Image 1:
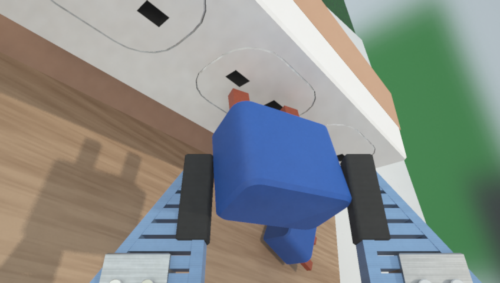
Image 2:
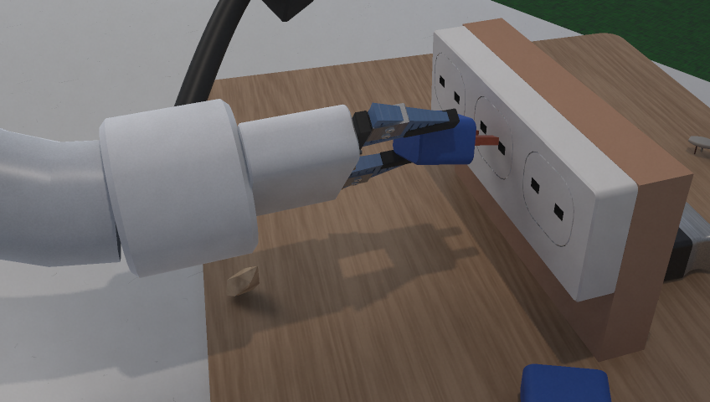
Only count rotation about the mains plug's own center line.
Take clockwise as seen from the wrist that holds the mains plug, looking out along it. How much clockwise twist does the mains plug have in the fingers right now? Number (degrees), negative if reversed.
29
